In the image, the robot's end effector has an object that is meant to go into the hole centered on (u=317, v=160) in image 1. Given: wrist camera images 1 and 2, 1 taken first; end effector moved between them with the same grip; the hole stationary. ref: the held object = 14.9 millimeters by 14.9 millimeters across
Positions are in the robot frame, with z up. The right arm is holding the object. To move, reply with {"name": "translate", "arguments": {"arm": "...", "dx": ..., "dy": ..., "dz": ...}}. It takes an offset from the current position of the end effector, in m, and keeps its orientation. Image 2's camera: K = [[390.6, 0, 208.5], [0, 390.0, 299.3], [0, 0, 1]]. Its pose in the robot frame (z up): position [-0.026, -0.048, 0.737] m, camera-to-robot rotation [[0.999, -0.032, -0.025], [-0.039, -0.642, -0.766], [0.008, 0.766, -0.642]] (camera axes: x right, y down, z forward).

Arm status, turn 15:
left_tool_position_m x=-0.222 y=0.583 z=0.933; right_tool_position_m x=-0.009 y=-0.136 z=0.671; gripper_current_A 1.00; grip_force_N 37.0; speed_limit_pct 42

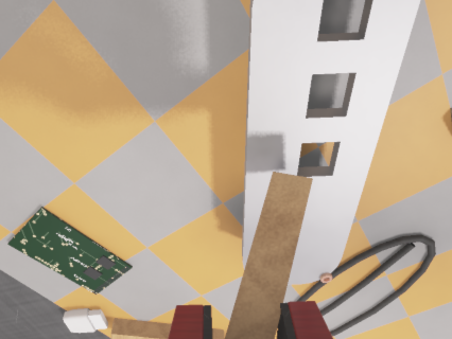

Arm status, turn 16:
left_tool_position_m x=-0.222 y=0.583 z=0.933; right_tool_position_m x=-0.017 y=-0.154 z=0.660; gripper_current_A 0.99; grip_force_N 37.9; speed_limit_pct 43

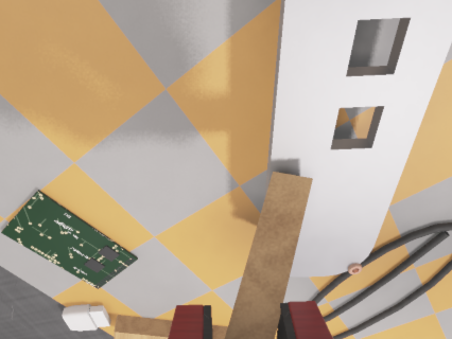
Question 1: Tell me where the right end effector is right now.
x=-0.017 y=-0.154 z=0.660
